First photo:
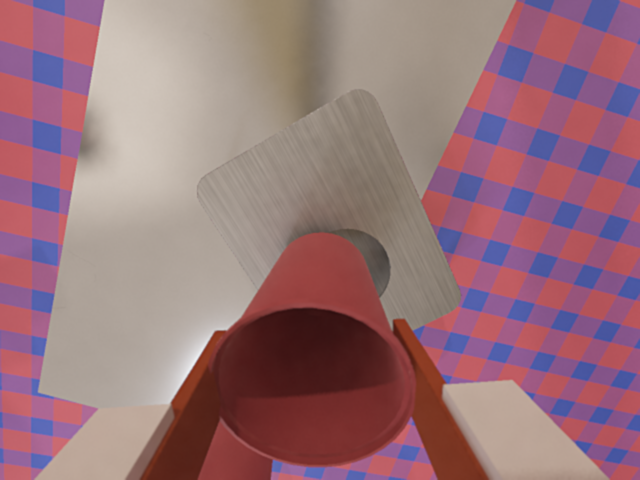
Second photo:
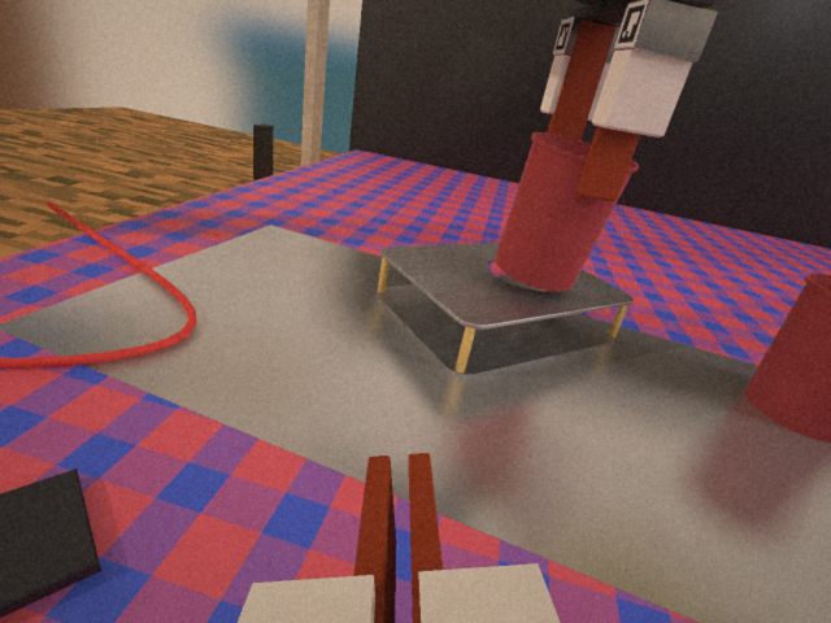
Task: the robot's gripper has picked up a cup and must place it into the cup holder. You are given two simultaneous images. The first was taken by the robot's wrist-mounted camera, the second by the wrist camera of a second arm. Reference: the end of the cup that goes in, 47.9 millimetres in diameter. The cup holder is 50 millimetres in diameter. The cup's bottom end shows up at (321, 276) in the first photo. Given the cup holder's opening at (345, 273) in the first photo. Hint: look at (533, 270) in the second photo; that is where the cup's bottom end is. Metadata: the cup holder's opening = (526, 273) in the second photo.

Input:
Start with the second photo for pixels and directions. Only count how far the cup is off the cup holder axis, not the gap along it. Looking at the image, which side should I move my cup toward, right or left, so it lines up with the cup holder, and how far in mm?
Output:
Left, 3.7 mm

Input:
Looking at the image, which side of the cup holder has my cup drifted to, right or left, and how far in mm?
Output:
Right, 3.7 mm

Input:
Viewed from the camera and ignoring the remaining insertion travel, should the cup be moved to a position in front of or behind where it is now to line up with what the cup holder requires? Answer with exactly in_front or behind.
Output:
behind

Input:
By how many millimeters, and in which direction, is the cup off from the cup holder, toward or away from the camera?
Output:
13.3 mm toward the camera

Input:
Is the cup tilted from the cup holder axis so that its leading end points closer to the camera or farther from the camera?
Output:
Farther

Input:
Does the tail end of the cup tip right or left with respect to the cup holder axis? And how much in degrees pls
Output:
5.1° right

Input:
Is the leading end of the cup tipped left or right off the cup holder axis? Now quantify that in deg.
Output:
5.1° left
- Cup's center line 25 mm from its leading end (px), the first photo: (318, 302)
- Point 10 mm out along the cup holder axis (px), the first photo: (348, 280)
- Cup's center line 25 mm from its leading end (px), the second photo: (550, 231)
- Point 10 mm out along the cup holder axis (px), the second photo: (530, 258)
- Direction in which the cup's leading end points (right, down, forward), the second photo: [-0.23, 0.82, 0.52]
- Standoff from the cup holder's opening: 8.1 mm
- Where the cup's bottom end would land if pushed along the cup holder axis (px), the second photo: (530, 282)
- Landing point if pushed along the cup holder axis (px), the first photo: (321, 271)

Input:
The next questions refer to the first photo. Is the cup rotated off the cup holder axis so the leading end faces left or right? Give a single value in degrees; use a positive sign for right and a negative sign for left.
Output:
5.4

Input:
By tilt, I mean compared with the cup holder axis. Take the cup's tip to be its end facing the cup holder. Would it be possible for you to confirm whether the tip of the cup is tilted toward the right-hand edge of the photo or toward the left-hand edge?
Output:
It is tilted toward the right-hand edge.
